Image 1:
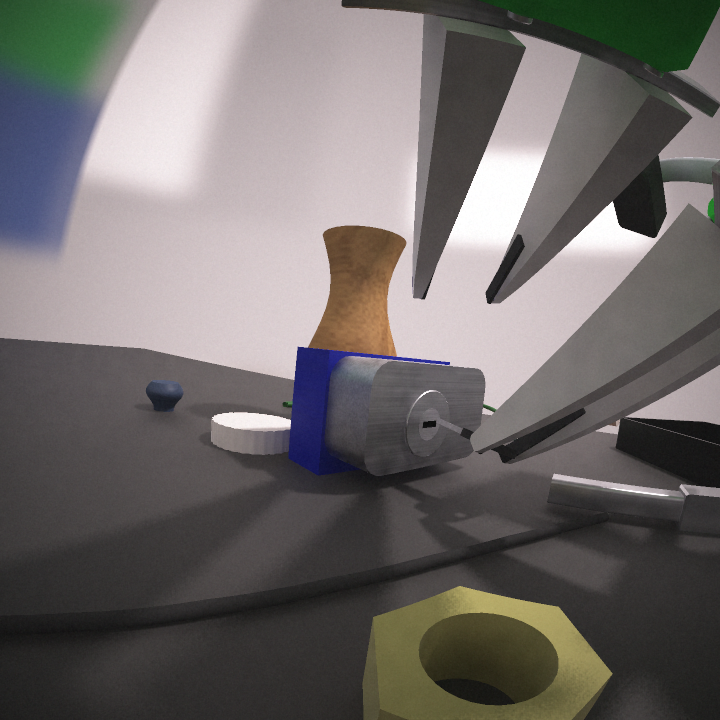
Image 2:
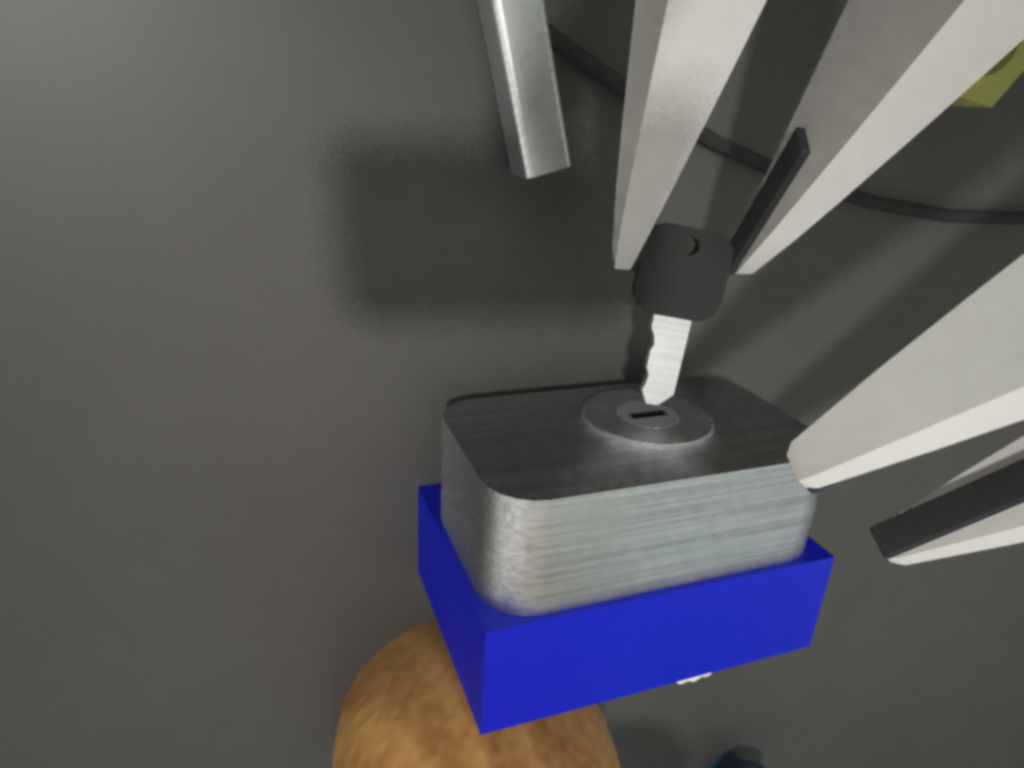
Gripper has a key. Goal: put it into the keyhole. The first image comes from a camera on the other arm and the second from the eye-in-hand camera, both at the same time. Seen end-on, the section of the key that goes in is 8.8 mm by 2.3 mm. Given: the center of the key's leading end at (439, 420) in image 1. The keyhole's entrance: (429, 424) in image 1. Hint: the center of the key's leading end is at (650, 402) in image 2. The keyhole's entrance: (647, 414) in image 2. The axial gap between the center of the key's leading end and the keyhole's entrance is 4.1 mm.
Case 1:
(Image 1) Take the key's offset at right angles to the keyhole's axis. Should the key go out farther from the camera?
No

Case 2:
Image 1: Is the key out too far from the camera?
Yes

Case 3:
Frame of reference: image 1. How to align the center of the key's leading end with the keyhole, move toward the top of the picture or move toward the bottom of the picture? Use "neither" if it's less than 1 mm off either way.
down

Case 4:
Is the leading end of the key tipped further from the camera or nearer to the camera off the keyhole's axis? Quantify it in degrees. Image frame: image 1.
further, 9 degrees

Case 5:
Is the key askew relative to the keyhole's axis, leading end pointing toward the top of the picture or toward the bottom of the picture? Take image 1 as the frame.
up

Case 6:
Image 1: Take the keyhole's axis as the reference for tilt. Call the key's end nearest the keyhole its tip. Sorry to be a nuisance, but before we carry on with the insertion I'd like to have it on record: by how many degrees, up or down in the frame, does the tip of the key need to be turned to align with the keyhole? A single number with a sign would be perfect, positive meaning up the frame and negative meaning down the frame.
-8°

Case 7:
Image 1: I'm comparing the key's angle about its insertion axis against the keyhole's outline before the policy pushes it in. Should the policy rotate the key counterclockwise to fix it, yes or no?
Yes.
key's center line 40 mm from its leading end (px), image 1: (507, 451)
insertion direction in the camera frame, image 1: [-0.66, -0.08, 0.75]
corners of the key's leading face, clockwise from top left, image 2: (644, 400), (655, 402), (657, 405), (646, 403)
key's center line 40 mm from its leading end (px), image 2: (692, 228)
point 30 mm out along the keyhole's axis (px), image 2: (665, 291)
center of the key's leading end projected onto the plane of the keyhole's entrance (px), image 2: (648, 419)
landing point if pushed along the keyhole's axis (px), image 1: (431, 419)
